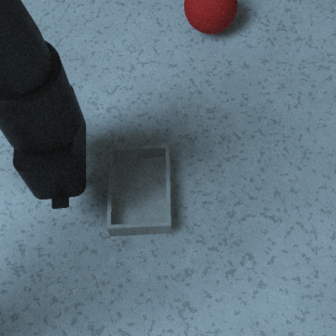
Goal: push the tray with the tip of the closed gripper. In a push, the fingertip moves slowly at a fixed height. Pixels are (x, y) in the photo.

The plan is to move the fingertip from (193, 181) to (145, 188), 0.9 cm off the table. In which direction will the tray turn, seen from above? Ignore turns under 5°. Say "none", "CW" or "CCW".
none
